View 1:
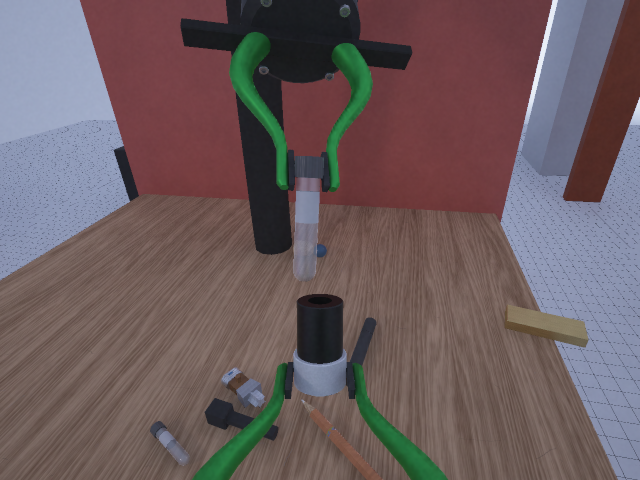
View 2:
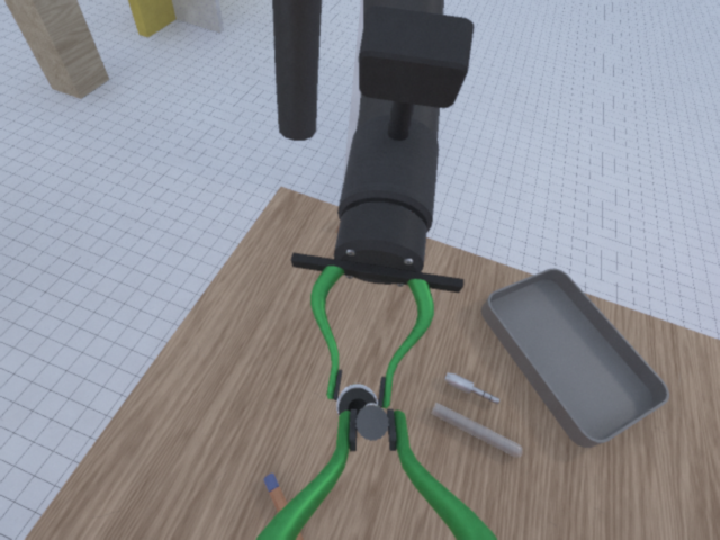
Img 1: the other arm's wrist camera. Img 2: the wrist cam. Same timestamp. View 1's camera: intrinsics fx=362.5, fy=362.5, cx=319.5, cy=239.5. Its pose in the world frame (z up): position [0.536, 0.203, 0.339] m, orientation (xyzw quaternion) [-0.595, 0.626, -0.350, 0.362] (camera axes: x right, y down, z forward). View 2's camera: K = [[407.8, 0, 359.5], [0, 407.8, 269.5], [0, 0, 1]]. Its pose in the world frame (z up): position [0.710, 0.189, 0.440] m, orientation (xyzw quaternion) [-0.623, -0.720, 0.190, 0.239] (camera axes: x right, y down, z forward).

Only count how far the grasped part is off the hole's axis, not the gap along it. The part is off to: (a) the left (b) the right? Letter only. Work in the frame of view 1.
a
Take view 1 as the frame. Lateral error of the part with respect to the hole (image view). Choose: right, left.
Left
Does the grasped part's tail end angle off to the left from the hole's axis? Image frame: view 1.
no
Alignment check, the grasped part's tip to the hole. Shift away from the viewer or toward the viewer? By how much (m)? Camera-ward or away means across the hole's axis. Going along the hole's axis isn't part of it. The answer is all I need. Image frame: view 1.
toward, 0.0003 m
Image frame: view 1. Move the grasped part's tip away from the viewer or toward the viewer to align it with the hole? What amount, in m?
toward, 0.0003 m
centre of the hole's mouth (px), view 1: (320, 300)
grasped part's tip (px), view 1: (304, 281)
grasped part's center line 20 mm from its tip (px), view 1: (306, 231)
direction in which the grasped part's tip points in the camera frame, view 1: [-0.05, 0.99, 0.16]
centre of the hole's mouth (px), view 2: (358, 409)
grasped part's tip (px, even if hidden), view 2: (372, 413)
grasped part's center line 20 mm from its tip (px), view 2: (372, 416)
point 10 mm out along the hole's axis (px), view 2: (358, 410)
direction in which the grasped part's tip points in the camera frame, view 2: [0.03, 0.27, 0.96]
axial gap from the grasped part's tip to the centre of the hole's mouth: 0.0080 m
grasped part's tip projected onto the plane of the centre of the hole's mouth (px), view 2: (371, 411)
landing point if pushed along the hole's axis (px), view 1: (304, 300)
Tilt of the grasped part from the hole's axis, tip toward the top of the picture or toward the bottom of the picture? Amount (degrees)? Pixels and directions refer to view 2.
down, 0.9 degrees
